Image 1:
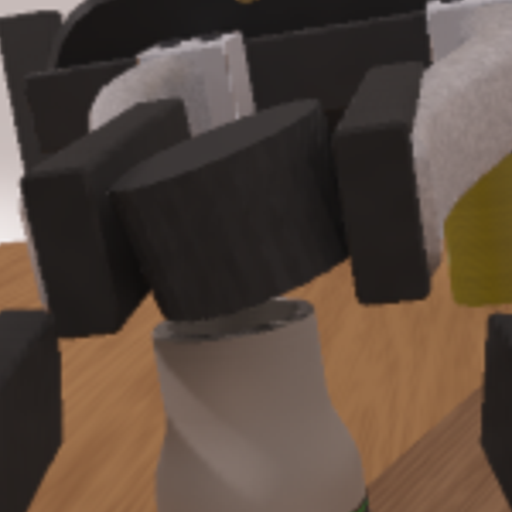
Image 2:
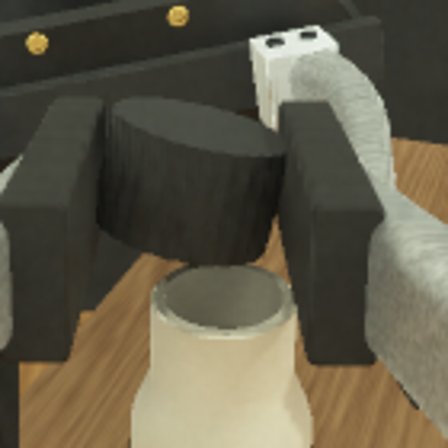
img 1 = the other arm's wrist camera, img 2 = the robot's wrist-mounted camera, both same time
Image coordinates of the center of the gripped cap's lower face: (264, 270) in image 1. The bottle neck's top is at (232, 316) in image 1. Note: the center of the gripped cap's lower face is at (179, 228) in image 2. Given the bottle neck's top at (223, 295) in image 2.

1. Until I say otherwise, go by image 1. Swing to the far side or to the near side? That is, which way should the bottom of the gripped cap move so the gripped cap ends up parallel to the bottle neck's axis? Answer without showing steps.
near side

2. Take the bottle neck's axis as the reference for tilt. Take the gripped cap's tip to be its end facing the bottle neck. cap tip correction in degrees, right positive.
-13

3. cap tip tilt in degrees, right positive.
13

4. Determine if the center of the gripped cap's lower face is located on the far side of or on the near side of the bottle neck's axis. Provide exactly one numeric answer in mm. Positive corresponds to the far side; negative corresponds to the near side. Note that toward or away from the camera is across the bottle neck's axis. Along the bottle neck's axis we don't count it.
-8.1
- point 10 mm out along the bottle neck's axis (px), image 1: (218, 232)
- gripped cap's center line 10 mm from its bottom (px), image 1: (229, 186)
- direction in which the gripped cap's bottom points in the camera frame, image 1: [0.37, 0.89, 0.28]
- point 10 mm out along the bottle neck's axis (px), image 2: (225, 227)
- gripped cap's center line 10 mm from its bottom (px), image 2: (195, 159)
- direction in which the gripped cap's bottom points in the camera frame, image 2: [-0.22, 0.95, 0.21]
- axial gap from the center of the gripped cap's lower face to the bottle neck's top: 6.2 mm
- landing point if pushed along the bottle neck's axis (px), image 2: (178, 268)
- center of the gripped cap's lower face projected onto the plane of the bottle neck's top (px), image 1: (272, 325)
